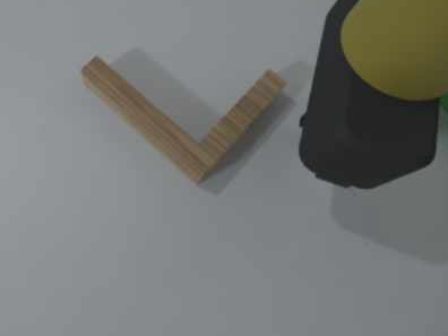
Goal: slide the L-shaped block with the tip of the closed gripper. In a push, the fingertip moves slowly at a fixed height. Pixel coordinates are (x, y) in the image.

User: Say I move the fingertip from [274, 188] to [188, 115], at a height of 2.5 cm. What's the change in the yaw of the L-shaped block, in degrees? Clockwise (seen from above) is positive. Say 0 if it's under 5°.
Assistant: 0
